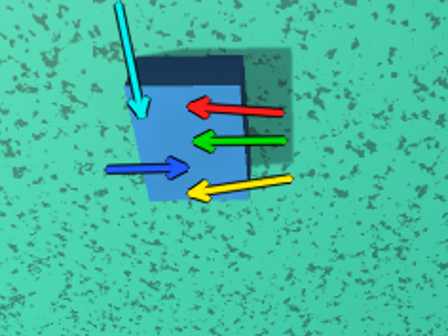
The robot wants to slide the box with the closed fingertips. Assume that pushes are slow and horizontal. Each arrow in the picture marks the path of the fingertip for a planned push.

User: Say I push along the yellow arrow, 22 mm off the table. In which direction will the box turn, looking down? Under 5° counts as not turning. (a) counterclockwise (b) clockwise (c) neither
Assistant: b
